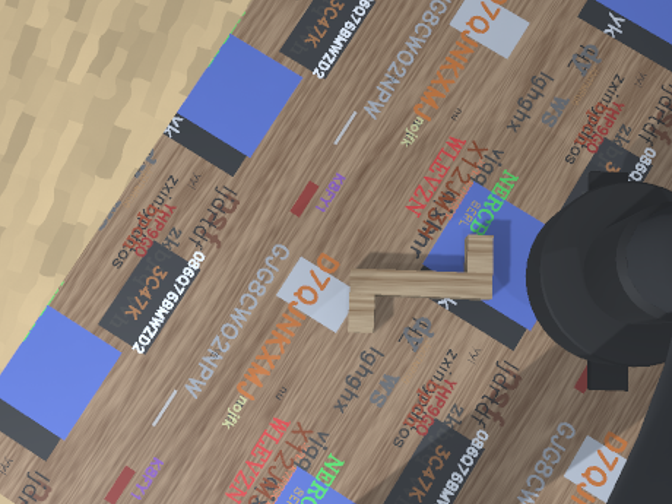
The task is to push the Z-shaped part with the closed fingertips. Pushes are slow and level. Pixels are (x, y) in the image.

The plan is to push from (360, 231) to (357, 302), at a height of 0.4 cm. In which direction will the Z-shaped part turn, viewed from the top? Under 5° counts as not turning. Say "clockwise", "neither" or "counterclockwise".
counterclockwise
